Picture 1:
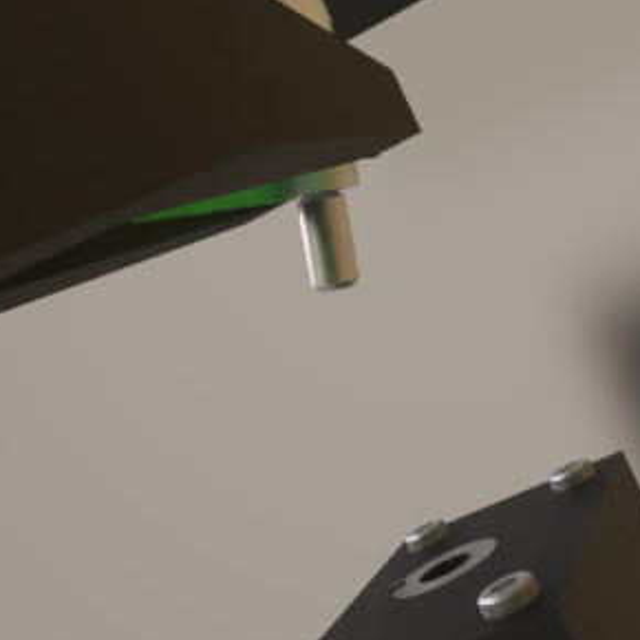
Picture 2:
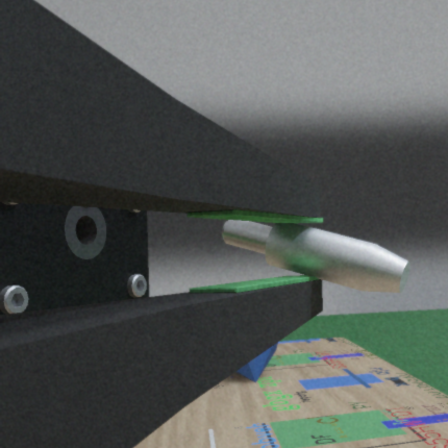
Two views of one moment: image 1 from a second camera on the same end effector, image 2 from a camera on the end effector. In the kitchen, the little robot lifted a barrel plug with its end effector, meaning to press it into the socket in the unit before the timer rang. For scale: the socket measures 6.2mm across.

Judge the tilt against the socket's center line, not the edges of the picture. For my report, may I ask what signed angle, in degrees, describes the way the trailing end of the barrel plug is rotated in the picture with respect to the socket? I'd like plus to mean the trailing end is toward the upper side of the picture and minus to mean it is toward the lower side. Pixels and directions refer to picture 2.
-16°
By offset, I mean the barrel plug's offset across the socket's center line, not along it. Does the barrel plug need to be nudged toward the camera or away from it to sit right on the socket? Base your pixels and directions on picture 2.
Toward it
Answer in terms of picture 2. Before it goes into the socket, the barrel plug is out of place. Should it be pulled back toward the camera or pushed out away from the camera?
Pulled back
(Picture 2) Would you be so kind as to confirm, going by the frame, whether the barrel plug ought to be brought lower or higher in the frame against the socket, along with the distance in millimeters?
Higher, 1 mm
